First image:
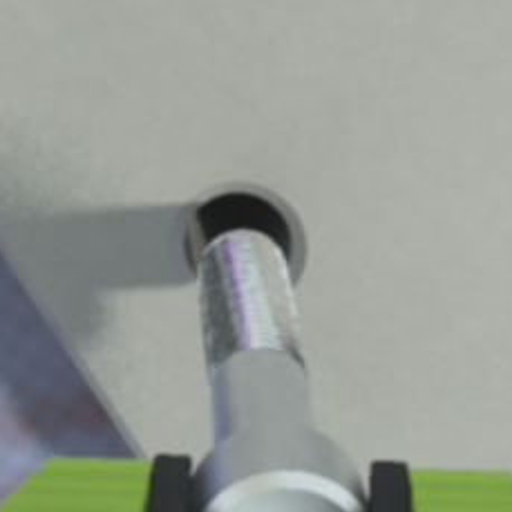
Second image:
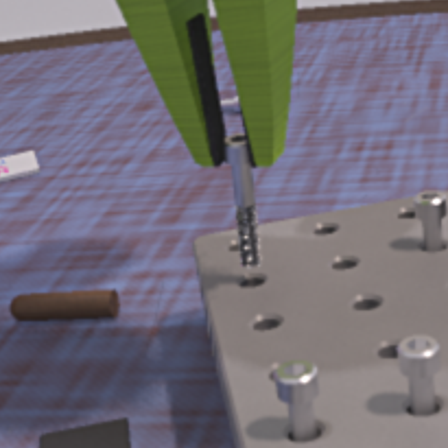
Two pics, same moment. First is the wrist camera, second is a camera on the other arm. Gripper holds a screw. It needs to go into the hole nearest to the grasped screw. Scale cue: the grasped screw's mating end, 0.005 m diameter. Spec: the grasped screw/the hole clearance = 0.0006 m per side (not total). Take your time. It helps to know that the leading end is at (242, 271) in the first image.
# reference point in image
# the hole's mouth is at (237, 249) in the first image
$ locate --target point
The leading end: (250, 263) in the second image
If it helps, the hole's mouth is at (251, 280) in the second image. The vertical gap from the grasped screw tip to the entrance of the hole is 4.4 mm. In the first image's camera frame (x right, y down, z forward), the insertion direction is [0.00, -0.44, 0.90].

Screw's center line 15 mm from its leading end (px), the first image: (258, 386)
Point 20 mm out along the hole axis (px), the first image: (224, 383)
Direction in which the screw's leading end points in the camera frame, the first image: [-0.08, -0.48, 0.87]
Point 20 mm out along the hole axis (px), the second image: (239, 203)
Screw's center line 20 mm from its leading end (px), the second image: (243, 187)
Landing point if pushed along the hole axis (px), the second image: (253, 279)
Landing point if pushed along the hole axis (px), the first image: (244, 245)
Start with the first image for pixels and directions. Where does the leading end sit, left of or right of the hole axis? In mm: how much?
0.4 mm right
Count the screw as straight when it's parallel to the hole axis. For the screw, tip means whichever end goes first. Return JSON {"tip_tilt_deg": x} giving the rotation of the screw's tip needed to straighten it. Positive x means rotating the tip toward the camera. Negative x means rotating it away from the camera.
{"tip_tilt_deg": -2}
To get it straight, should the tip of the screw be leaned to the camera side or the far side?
Lean it 2° to the far side.
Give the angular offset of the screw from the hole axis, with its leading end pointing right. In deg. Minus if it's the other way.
-5
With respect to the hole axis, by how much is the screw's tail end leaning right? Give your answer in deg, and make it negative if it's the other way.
5
